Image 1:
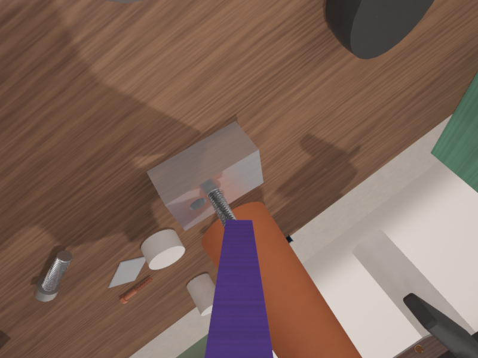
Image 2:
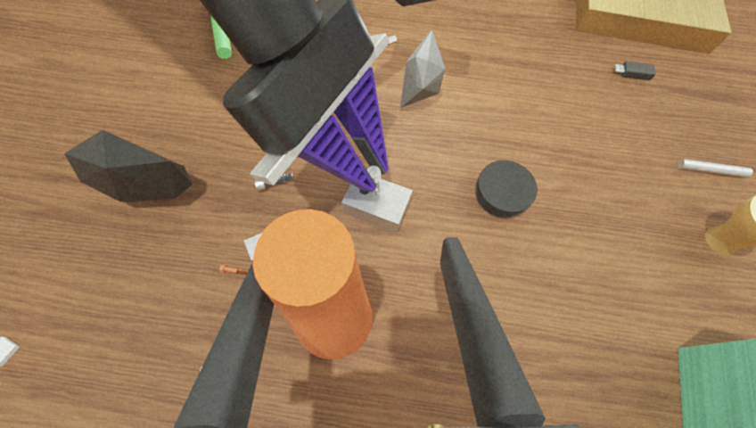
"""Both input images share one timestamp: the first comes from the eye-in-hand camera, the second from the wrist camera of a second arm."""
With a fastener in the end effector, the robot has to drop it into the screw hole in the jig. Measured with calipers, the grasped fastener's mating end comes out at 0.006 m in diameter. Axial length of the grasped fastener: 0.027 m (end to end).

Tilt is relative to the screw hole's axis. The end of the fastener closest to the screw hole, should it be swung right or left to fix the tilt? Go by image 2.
It should be swung left.

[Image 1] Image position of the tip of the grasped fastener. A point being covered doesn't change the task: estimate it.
(213, 192)

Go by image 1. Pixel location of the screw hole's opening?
(197, 204)

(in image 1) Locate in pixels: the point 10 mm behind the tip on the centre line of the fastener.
(224, 213)

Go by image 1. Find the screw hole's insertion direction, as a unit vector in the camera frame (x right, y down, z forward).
[-0.52, -0.71, 0.47]

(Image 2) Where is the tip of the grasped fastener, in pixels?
(375, 190)

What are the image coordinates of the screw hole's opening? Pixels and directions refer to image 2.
(364, 189)

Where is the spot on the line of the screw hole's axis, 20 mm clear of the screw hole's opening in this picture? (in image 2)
(364, 175)

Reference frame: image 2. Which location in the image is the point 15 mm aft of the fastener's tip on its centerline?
(374, 180)

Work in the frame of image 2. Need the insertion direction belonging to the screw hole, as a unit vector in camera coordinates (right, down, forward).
[-0.03, 0.41, 0.91]

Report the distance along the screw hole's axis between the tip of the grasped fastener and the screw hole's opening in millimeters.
0.4 mm

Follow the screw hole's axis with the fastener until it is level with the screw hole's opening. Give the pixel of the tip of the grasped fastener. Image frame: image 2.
(375, 191)

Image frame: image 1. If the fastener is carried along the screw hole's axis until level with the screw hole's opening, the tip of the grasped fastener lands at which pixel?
(213, 192)

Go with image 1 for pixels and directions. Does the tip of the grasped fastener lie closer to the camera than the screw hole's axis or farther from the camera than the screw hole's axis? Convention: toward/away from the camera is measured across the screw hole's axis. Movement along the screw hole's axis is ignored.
Closer

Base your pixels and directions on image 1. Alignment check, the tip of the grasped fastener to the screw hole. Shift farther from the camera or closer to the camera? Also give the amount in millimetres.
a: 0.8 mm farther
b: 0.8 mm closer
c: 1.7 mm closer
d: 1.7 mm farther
d
